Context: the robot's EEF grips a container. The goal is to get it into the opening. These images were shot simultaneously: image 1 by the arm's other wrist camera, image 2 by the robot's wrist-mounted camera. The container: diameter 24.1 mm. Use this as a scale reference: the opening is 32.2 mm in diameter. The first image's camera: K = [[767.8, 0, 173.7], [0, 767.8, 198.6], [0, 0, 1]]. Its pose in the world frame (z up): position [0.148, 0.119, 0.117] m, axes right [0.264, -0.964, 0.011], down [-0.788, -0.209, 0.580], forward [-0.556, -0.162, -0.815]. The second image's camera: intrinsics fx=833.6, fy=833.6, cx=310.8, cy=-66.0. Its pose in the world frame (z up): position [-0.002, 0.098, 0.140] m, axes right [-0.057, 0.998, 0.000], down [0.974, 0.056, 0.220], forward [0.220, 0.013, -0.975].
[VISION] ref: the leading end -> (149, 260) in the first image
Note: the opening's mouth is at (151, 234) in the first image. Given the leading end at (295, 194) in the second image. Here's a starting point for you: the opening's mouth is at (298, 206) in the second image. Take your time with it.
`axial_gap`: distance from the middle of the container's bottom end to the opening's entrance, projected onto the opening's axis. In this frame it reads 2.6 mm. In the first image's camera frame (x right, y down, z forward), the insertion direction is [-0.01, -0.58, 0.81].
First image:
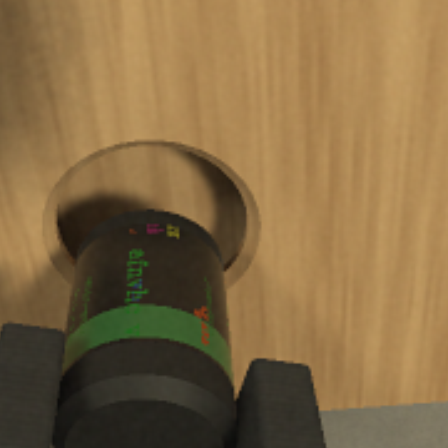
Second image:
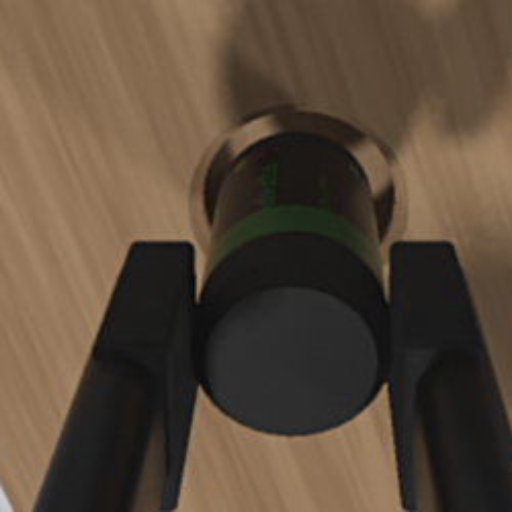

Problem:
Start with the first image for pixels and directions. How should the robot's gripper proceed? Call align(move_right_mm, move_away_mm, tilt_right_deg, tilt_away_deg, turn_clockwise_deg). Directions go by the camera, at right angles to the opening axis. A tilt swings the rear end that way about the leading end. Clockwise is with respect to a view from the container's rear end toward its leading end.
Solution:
align(0.2, -3.6, 0, 0, 0)
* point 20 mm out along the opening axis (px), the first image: (149, 319)
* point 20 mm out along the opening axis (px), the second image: (296, 283)
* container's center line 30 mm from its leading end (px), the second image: (292, 321)
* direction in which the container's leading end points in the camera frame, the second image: [0.00, -0.22, 0.98]
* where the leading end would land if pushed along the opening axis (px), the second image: (296, 186)
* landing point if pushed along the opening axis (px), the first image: (150, 251)
